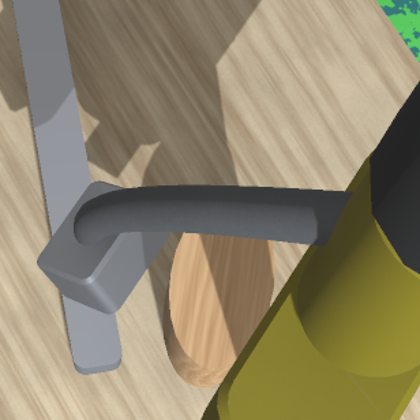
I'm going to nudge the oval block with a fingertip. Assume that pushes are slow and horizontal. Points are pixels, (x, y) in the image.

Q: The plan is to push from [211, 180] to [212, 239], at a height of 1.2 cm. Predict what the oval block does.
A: It slides along with almost no turn.

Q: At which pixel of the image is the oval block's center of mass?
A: [216, 294]

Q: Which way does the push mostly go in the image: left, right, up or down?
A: down
